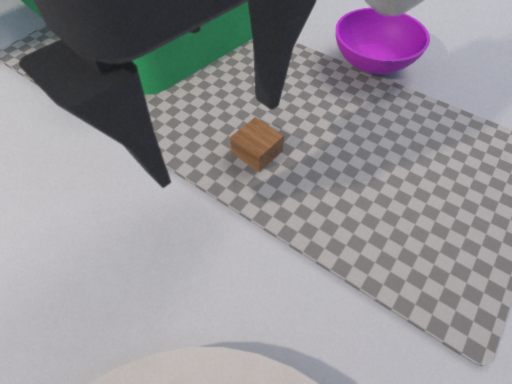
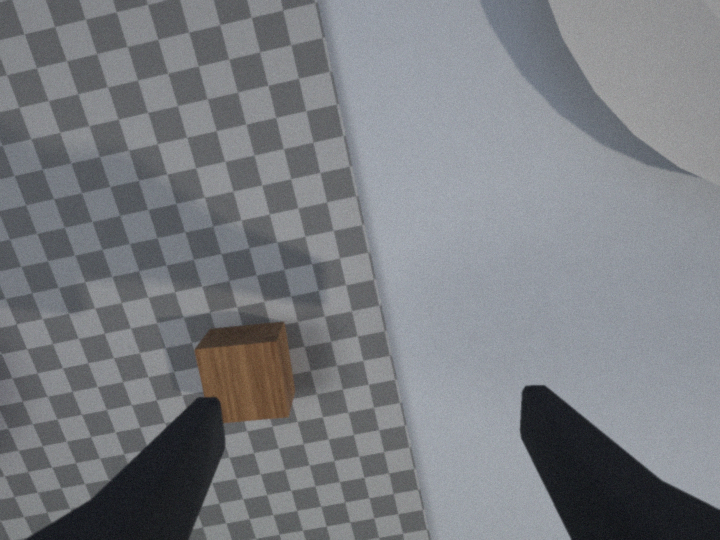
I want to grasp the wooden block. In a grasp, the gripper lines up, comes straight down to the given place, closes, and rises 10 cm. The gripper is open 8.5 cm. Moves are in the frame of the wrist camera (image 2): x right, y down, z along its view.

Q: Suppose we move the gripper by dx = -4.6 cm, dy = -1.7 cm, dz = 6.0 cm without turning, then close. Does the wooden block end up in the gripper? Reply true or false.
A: true

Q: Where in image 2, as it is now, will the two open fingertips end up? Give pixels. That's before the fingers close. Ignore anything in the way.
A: (150, 335) and (358, 327)

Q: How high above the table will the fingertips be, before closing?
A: 0.4 cm

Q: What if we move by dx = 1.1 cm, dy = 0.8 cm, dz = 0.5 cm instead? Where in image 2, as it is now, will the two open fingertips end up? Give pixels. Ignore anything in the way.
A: (263, 444) and (551, 434)
